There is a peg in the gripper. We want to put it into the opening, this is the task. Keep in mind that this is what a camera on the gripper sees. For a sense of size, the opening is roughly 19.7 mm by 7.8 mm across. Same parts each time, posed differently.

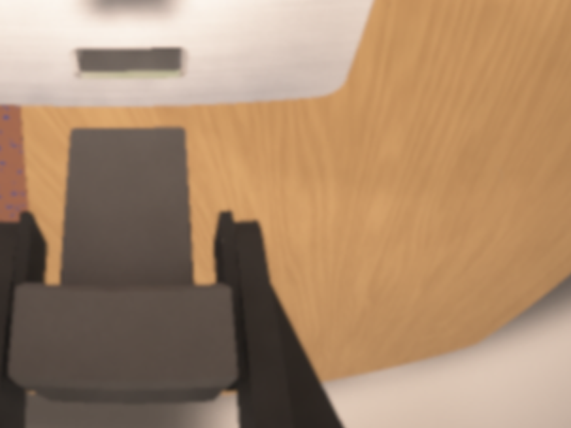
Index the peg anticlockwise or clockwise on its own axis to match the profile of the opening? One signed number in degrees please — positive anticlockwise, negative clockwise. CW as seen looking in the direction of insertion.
0

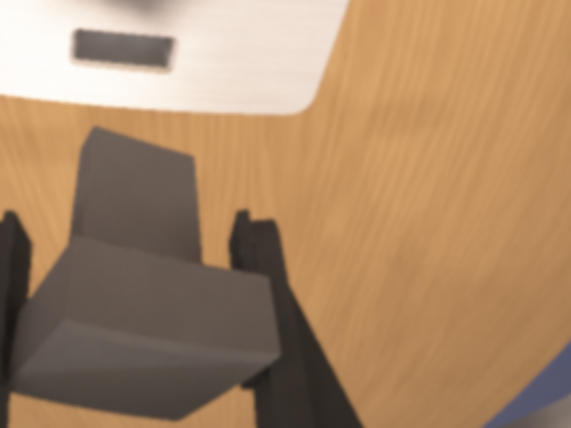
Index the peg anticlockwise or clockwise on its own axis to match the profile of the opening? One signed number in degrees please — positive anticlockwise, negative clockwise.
16

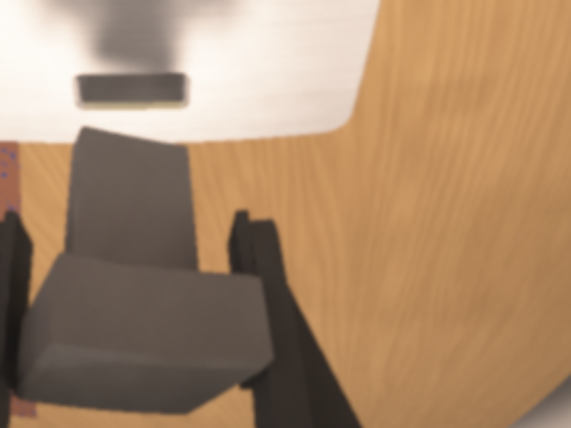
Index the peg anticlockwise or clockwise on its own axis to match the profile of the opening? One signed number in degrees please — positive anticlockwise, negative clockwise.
20

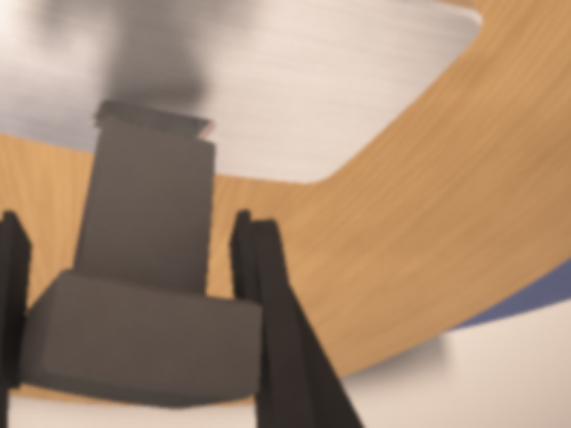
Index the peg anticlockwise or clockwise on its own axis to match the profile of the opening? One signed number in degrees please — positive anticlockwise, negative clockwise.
-1

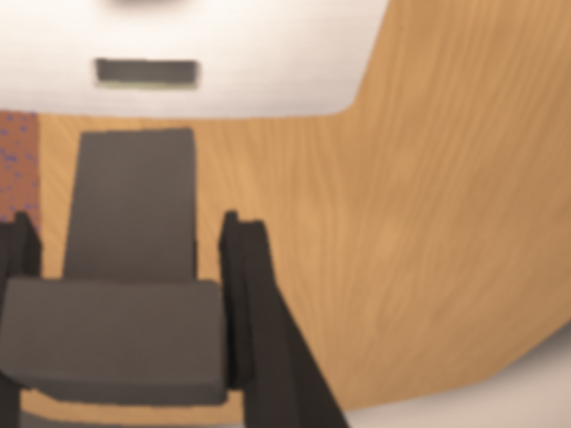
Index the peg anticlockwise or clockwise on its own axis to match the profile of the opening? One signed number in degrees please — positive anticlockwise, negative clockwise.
-7

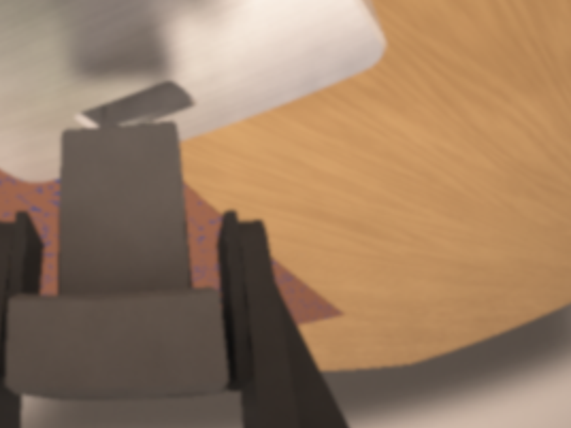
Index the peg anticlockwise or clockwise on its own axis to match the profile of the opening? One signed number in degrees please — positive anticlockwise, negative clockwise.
27

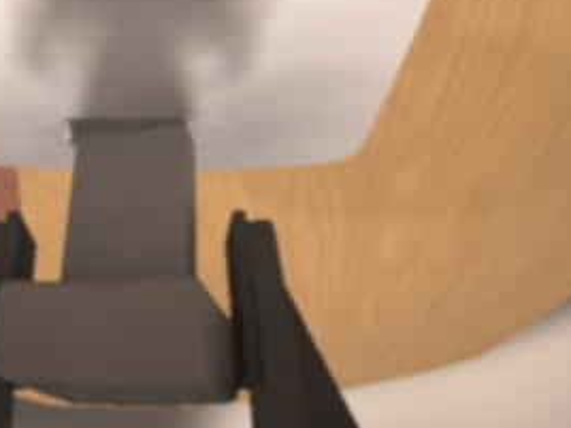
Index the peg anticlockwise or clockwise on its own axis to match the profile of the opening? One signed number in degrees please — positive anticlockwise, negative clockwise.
-15

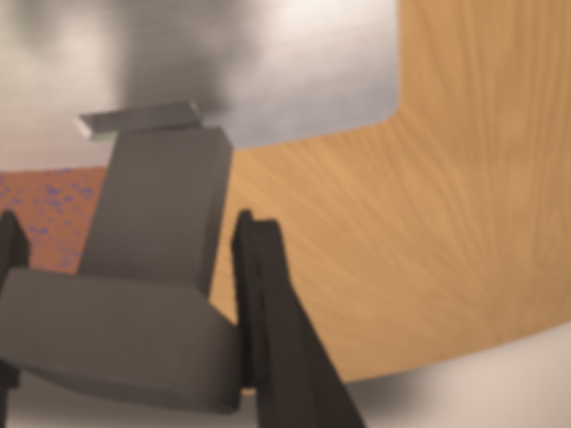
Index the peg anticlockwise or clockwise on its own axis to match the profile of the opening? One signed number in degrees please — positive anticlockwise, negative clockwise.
-4
